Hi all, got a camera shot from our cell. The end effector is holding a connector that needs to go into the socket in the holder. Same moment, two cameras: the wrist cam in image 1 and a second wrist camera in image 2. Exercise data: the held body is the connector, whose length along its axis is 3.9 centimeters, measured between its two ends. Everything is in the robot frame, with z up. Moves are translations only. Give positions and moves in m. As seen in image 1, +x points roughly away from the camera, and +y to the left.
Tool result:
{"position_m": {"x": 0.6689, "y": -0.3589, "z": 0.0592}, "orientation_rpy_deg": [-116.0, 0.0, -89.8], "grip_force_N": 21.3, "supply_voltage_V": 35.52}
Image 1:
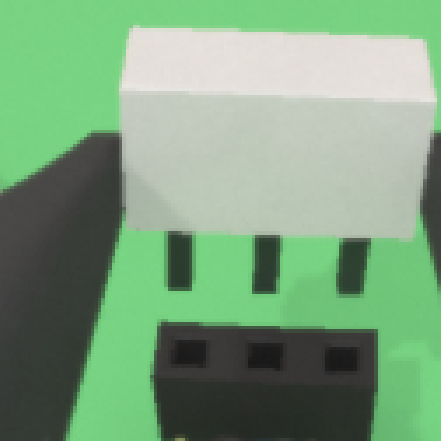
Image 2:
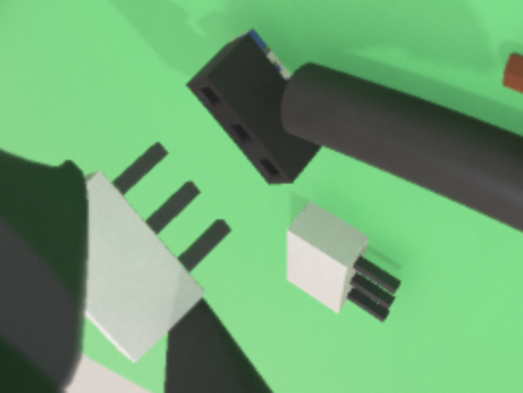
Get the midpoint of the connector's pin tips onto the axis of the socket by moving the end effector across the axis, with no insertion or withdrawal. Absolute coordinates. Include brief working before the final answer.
Now at {"x": 0.6689, "y": -0.3589, "z": 0.0592}
Move by {"x": 0.0021, "y": 0.0000, "z": 0.0000}
x: 0.6689 + 0.0021 = 0.6710
y: -0.3589 + 0.0000 = -0.3589
z: 0.0592 + 0.0000 = 0.0592
Final answer: {"x": 0.6710, "y": -0.3589, "z": 0.0592}

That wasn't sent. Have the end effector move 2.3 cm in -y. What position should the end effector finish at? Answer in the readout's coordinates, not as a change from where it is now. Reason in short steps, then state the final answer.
Now at {"x": 0.6689, "y": -0.3589, "z": 0.0592}
Move by {"x": 0.0000, "y": -0.0230, "z": 0.0000}
x: 0.6689 + 0.0000 = 0.6689
y: -0.3589 - 0.0230 = -0.3819
z: 0.0592 + 0.0000 = 0.0592
Final answer: {"x": 0.6689, "y": -0.3819, "z": 0.0592}

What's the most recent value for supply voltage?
35.52 V
